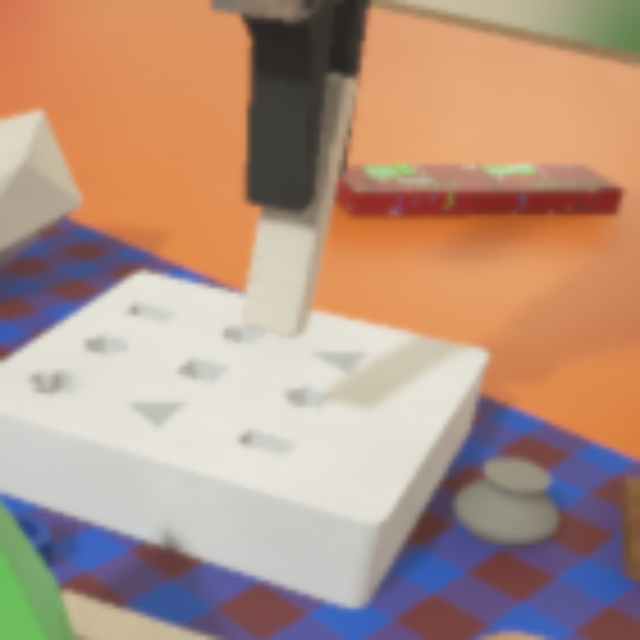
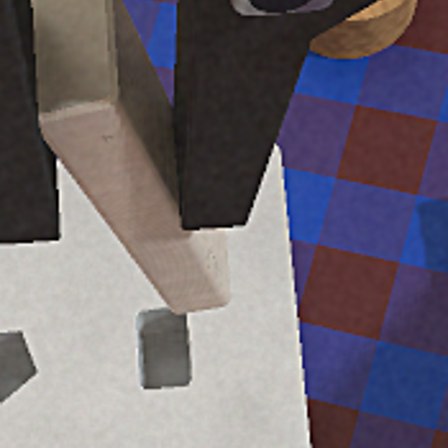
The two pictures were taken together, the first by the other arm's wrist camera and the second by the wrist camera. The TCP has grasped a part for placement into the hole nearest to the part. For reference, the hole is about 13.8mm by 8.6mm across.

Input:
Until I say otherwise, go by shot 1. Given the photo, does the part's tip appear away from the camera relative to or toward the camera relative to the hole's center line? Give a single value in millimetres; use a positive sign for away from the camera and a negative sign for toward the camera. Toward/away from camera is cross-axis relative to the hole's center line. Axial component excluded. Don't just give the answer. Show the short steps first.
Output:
Shot 1: tip at (273, 329), hole at (267, 441)
Shot 2: tip at (198, 264), hole at (163, 347)
Let g be the gap along the axis, d the offset away from shot 1's camera, and s the offset to the right in shot 1
s ≈ -1.9 mm
In shot 1 it looks 25.2 mm out along the axis: 0.88 g + 0.48 d = 25.2
In shot 2 it looks 7.3 mm across the axis (right is positive): -0.99 d - 0.16 s = 7.3
Solving: g = 32.5 mm, d = -7.1 mm
Final answer: -7.1

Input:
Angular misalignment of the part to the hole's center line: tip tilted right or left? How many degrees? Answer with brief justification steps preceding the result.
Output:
Tip at (273, 329)
20 mm back along its center line: (290, 238)
If it were straight, that would be at (284, 241)
The difference has a component of 5.8 px right
At about 4.66 px/mm, that's 5.8 / 4.66 = 1.2 mm
Its upper end leans asin(1.2 / 20) = 3° that way, so its tip points left
Final answer: left, 3 degrees

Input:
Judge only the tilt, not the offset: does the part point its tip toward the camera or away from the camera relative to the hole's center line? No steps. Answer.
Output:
toward
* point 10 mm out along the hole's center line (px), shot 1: (271, 405)
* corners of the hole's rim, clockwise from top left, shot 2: (134, 311), (185, 305), (191, 385), (140, 390)
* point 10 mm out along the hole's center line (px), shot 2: (158, 328)
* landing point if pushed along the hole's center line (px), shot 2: (206, 340)
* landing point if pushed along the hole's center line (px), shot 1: (257, 454)
